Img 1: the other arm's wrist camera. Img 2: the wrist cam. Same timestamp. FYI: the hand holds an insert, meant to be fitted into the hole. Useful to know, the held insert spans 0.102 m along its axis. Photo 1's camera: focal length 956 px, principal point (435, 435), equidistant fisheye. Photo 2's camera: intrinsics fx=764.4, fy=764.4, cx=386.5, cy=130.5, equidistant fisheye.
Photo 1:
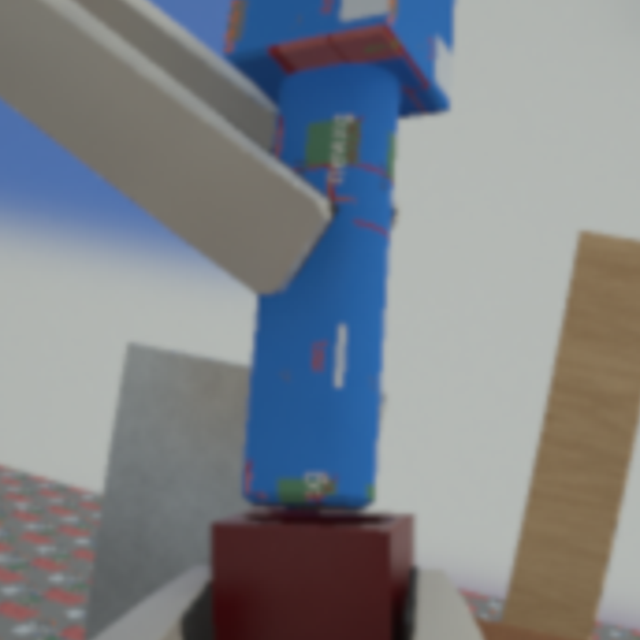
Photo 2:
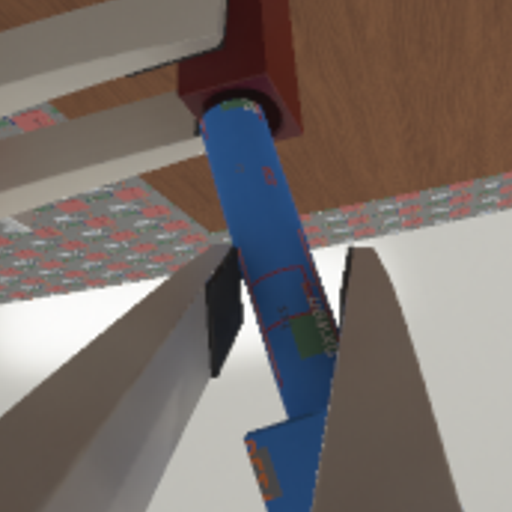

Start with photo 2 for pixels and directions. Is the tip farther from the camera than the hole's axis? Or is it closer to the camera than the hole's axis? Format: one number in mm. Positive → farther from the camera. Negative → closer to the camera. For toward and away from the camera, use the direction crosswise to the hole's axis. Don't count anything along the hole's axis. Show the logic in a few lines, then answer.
Photo 2: tip at (233, 125), hole at (243, 117)
Photo 1: tip at (307, 506), hole at (317, 517)
Let g be the gap along the axis, d the offset away from photo 2's camera, and s the offset to the right in photo 2
s ≈ -2.5 mm
In photo 2 it looks 1.6 mm out along the axis: 0.83 g + 0.55 d = 1.6
In photo 1 it looks -1.5 mm across the axis (right is positive): 0.82 d + 0.57 s = -1.5
Solving: g = 2.0 mm, d = -0.1 mm
Answer: -0.1
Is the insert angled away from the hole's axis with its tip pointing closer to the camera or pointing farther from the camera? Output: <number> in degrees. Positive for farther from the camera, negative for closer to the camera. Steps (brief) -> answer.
If it were straight, the insert would be seen about 57° from end-on
It's seen about 54° from end-on
Its rear end leans 57 - 54 = 3° closer to the camera, so its tip points farther from the camera
Answer: 3
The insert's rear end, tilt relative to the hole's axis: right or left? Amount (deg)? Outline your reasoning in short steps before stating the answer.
Tip at (233, 125)
50 mm back along its center line: (297, 324)
If it were straight, that would be at (249, 338)
The difference has a component of 48.5 px right
At about 5.09 px/mm, that's 48.5 / 5.09 = 9.5 mm
Its rear end leans asin(9.5 / 50) = 11° that way, so its tip points left
Answer: Right, 11 degrees
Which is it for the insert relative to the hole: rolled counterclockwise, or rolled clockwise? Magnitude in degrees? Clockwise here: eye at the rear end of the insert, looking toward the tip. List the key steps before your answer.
Across its tip, its midline runs from (207, 133) to (258, 117)
Matched to the hole, that would run from (209, 136) to (257, 114)
So it's rolled about 12° clockwise
Answer: Clockwise, 12 degrees
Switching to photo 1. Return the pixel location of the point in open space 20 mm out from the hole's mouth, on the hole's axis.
(318, 387)
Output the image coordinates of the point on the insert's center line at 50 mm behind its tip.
(329, 198)
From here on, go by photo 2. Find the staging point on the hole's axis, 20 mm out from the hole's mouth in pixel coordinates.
(249, 195)
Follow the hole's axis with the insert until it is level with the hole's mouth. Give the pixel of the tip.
(232, 118)
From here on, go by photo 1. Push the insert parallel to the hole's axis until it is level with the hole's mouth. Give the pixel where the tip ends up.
(307, 519)
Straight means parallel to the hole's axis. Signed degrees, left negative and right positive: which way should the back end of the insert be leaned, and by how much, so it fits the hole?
-3°
